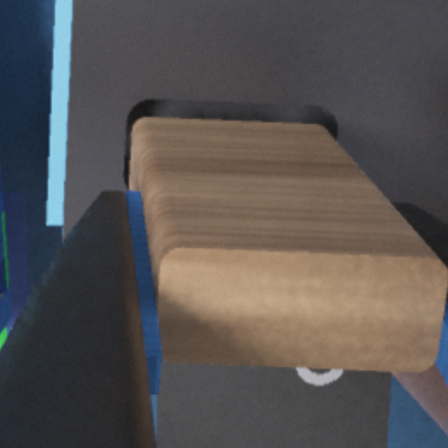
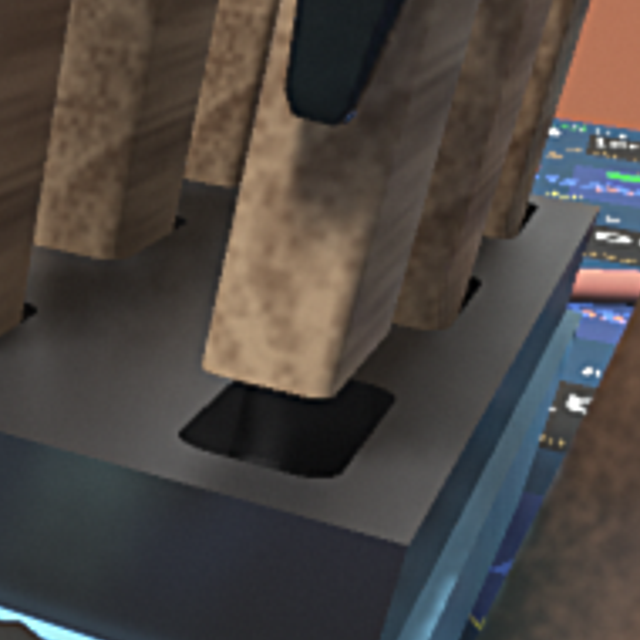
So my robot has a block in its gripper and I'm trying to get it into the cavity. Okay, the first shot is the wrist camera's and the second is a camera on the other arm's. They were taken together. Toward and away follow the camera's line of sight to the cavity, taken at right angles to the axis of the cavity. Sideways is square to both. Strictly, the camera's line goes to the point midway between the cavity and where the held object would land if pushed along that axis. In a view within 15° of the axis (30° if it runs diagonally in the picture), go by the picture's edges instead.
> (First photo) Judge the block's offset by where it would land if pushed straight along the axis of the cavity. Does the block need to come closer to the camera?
No.
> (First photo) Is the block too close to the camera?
Yes.
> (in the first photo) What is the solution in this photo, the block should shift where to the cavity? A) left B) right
B
